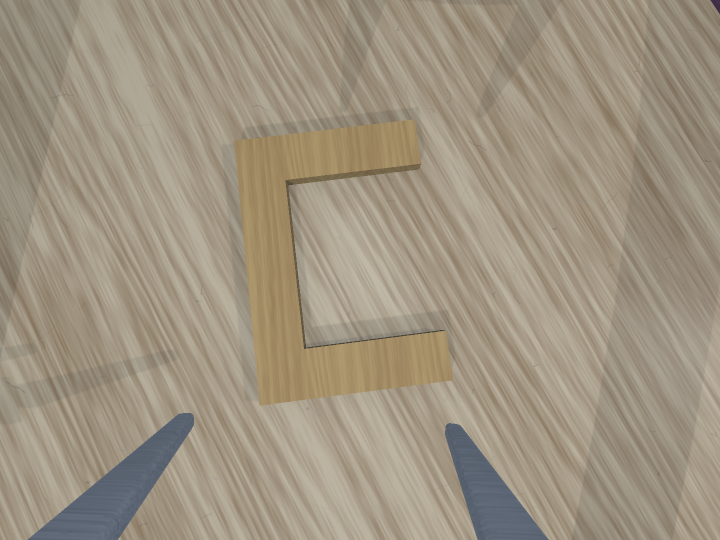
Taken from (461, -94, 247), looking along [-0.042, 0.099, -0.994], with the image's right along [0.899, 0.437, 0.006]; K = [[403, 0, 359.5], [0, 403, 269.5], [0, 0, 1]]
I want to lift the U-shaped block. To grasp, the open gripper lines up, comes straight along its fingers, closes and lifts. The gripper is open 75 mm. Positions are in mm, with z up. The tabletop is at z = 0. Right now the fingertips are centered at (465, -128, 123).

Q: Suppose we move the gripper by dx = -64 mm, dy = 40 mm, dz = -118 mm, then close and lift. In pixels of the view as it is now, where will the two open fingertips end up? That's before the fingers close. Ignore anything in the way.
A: (211, 259) and (335, 263)

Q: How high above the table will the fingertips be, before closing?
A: 5 mm

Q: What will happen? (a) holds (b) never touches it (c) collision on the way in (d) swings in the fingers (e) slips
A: a
